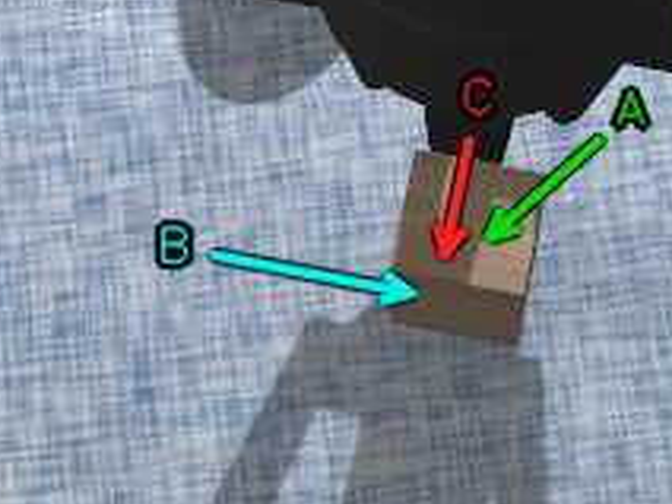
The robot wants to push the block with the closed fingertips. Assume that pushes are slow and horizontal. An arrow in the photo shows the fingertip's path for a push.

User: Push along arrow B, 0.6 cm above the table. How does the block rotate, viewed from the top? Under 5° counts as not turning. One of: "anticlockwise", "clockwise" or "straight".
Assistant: anticlockwise
